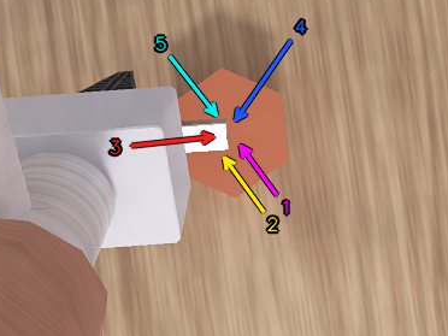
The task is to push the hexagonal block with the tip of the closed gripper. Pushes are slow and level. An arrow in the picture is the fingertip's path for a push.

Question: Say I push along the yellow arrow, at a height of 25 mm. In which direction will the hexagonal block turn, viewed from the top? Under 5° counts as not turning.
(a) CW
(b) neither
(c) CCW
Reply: a
